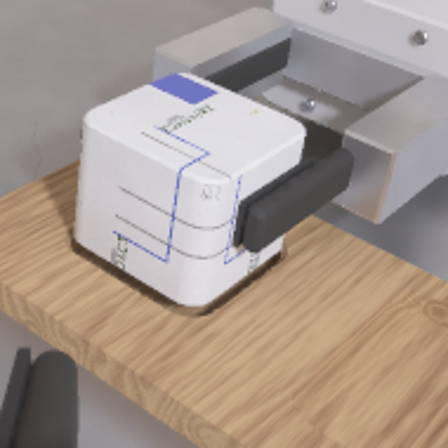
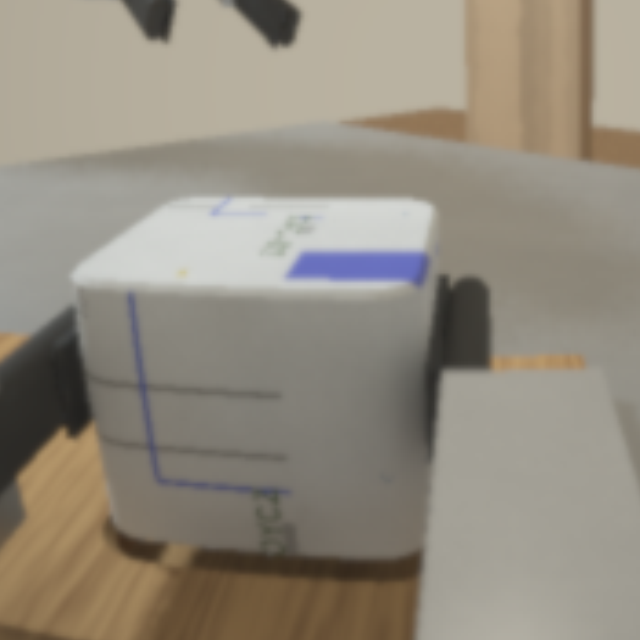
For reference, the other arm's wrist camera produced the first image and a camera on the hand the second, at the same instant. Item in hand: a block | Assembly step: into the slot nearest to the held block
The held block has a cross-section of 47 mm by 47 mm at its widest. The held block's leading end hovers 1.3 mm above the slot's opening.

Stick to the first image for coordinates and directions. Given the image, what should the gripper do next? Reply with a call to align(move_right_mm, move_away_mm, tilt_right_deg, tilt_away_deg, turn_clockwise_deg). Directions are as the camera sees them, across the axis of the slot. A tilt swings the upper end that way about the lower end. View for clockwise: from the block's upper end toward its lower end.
align(-0.2, 0.4, 0, 0, 0)
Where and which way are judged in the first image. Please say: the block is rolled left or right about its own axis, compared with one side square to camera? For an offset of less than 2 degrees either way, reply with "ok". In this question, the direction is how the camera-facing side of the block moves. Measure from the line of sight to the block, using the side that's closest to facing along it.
left
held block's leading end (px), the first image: [178, 240]
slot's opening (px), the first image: [177, 243]
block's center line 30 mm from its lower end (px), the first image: [191, 151]
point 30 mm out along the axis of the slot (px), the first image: [190, 154]
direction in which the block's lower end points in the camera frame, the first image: [-0.09, 0.87, 0.48]
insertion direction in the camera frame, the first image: [-0.09, 0.87, 0.48]
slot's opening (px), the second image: [293, 478]
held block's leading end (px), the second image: [291, 470]
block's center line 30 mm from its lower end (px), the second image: [275, 296]
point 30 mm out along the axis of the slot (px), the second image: [277, 305]
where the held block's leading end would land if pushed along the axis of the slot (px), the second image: [291, 477]
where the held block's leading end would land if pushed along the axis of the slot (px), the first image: [177, 244]
